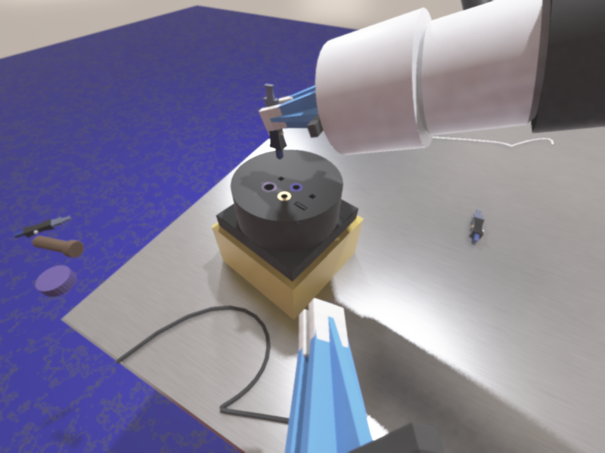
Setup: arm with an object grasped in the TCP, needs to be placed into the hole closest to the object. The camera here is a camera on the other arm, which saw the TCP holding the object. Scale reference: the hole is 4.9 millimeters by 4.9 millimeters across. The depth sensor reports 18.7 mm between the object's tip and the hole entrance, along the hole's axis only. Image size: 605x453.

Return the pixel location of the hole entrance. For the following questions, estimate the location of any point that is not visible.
(281, 178)

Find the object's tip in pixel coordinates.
(280, 158)

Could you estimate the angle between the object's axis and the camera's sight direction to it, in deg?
61

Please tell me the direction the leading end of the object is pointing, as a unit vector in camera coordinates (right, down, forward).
[0.08, 0.73, 0.68]

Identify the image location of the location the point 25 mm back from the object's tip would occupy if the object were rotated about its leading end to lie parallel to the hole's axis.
(278, 133)

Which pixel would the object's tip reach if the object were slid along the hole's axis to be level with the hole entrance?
(281, 175)

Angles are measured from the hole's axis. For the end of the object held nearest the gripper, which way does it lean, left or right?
left

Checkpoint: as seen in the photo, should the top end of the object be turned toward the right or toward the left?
right

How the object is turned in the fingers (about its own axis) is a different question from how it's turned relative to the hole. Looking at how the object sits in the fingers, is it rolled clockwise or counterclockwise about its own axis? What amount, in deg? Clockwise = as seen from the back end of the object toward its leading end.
Can't tell exactly from this view: somewhere between 19 deg clockwise and 56 deg counterclockwise. A closer look or another angle would help.

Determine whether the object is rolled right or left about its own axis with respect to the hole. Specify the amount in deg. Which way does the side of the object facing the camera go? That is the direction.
Can't tell exactly from this view: probably between 40 deg left and 34 deg right. I'd look again from closer, or from another side.

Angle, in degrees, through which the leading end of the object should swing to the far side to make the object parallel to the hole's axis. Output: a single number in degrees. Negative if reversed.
5

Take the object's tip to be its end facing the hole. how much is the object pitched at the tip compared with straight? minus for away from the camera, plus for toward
+5°

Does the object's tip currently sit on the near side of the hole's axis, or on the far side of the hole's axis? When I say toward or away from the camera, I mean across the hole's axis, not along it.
Far side

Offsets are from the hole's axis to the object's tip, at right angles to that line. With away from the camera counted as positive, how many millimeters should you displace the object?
-5.2 mm
